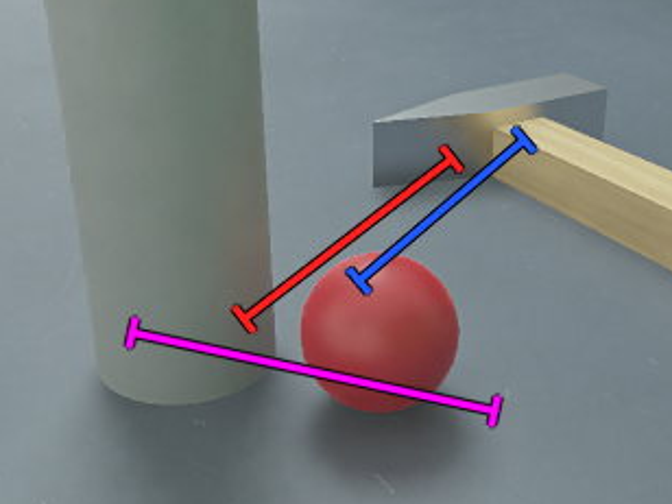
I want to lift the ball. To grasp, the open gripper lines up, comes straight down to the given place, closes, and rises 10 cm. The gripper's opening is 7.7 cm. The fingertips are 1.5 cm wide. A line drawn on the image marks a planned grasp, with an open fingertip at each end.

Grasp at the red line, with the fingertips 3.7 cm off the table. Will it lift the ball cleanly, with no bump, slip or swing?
No
